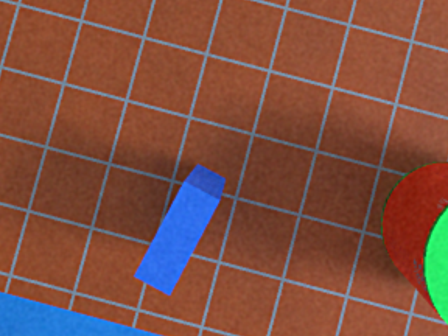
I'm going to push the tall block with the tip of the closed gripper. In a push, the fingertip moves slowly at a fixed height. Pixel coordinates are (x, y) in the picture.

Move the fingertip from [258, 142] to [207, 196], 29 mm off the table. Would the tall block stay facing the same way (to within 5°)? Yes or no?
Yes
